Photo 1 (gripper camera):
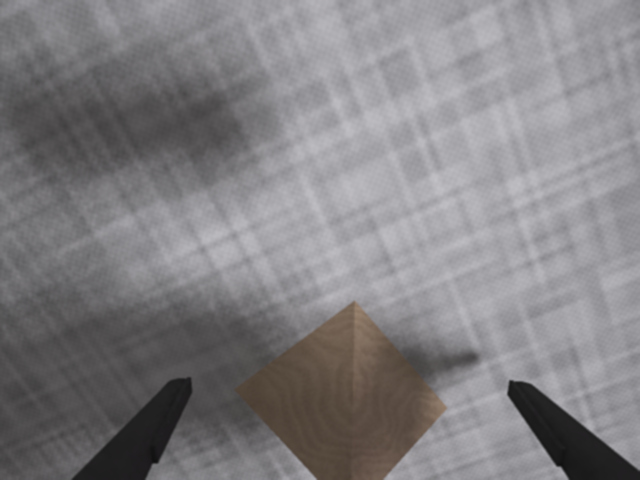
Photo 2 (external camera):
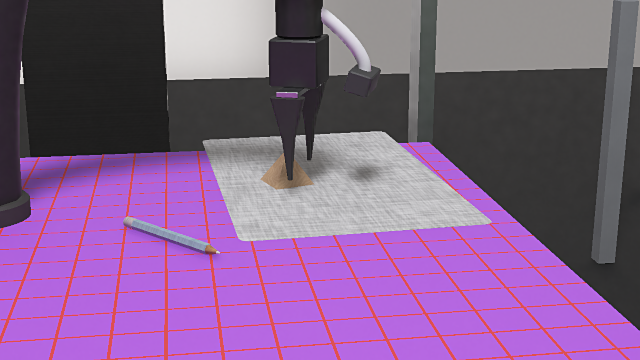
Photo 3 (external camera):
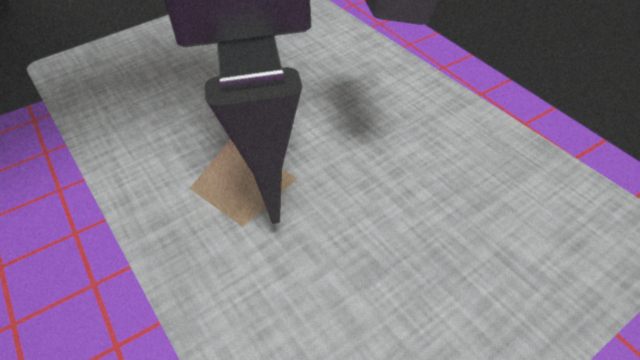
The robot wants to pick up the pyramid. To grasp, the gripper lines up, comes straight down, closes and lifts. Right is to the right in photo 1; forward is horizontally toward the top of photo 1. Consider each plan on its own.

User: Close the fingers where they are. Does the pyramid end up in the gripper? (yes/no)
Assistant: no

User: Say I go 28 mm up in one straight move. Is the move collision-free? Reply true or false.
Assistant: true

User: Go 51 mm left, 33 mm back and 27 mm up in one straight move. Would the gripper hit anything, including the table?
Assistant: No
